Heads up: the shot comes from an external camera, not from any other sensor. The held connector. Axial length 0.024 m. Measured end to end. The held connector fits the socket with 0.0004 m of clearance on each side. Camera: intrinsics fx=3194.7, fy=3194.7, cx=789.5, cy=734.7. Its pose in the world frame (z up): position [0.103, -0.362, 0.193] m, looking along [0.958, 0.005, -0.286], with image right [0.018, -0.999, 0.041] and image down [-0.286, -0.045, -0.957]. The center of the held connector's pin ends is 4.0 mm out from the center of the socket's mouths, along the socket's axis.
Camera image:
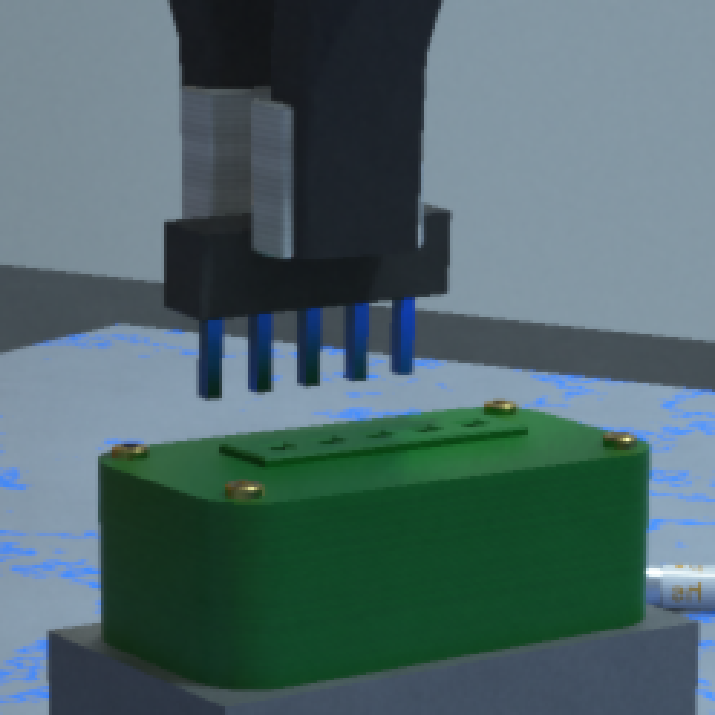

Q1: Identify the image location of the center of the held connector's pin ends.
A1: (308, 384)
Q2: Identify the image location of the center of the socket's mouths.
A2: (377, 434)
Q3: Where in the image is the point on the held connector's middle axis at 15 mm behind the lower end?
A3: (309, 279)
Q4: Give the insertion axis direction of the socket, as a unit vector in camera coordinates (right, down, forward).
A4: [-0.04, 0.96, 0.29]
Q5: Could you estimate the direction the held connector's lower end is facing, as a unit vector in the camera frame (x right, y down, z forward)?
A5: [-0.07, 0.94, 0.34]
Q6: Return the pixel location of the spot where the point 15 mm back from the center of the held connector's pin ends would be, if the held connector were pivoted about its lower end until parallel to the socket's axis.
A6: (308, 278)
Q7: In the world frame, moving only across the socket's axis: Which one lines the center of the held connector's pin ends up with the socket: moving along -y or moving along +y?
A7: -y
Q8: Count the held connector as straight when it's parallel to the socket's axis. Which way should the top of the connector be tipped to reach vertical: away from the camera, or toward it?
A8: away
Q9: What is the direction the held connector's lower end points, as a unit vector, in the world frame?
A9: [0.06, 0.03, -1.00]
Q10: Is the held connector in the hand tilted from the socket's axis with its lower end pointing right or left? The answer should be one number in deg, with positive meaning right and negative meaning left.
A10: -1
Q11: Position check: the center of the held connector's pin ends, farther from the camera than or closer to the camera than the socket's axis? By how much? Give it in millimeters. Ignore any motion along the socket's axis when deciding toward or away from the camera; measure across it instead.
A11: Farther, 14.6 mm
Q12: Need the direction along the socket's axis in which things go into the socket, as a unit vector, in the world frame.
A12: [0.00, 0.00, -1.00]
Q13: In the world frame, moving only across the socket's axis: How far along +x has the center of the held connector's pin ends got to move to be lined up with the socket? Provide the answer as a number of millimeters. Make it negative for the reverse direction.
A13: -13.0
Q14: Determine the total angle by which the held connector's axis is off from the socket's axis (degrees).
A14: 4°
